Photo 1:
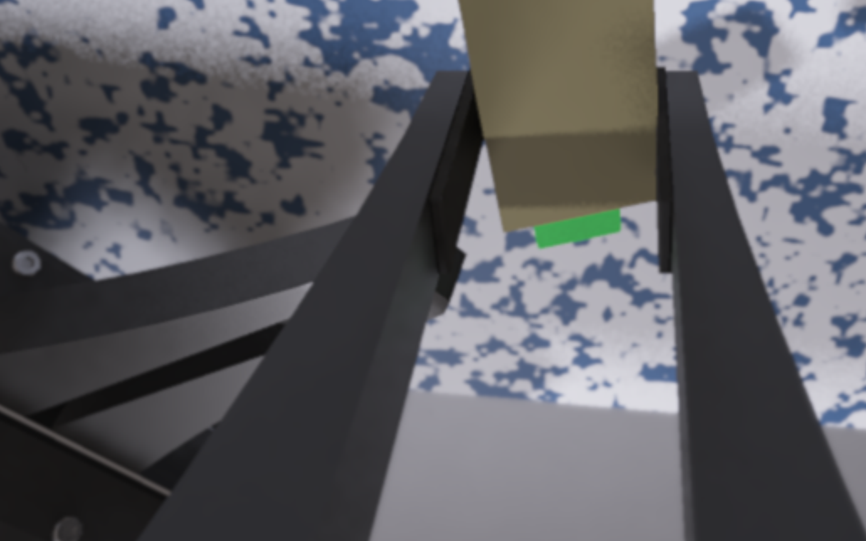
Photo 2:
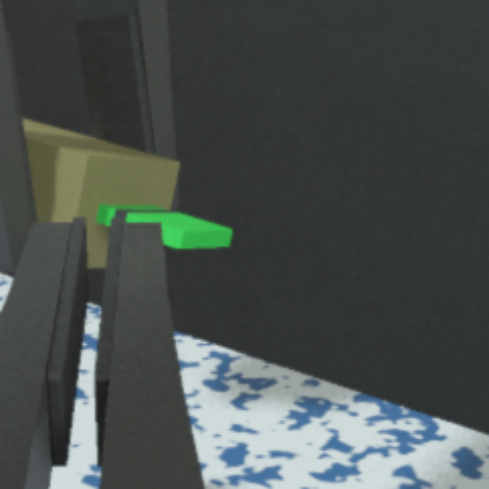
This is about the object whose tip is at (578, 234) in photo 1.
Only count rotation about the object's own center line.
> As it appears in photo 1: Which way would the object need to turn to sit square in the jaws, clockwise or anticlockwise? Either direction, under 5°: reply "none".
Clockwise
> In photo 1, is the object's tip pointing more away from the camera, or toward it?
Away
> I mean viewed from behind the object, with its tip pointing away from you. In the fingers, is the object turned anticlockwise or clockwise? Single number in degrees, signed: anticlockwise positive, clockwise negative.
13.6
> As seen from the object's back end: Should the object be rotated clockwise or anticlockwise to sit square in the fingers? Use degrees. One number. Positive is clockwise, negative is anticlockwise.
13.6
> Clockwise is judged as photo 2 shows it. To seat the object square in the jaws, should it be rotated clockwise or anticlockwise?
Anticlockwise
